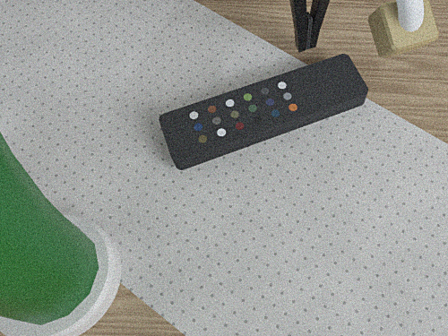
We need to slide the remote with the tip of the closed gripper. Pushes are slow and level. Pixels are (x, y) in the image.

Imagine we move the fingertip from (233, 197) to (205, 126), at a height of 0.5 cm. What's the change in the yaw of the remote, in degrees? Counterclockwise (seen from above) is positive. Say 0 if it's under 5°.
-19
